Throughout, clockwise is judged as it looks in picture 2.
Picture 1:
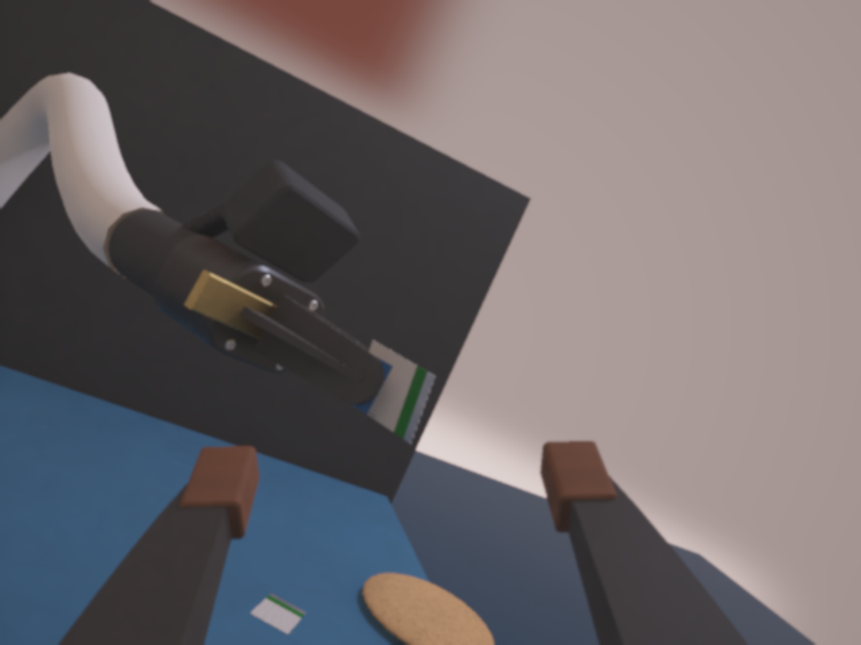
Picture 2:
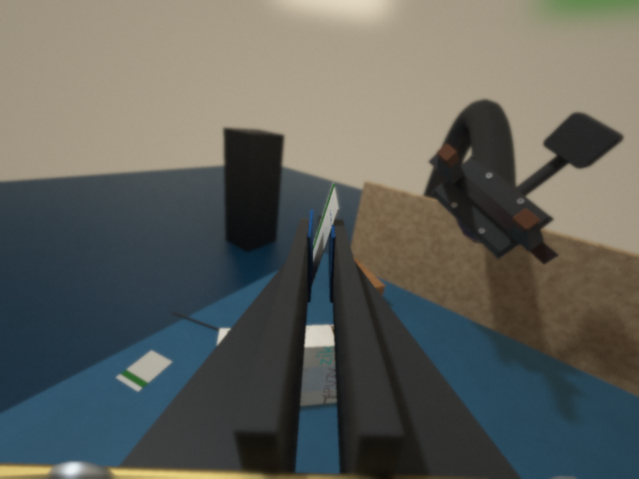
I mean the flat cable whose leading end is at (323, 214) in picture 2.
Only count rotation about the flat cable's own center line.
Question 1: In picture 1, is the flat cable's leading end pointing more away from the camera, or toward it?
toward

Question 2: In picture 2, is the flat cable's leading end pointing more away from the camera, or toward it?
away

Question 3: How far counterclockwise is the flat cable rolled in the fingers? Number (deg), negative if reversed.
-16
